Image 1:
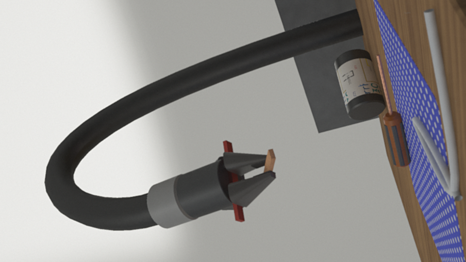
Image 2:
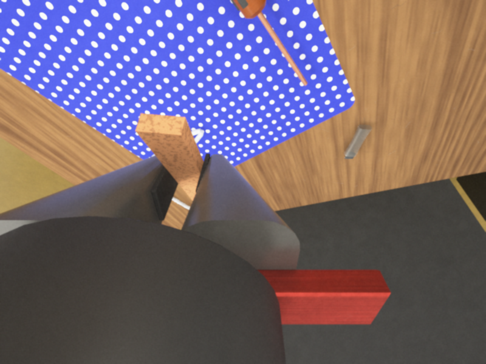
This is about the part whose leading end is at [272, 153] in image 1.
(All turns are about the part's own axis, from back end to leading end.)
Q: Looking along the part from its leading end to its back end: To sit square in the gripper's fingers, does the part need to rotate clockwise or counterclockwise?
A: Clockwise
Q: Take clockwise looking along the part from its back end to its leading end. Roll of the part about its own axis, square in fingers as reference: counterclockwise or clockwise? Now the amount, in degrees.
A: Clockwise, 6.0 degrees
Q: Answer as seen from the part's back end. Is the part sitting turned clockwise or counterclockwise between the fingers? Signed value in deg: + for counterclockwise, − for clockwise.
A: -6.0
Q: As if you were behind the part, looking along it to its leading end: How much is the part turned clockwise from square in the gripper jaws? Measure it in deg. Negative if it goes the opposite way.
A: 6.0
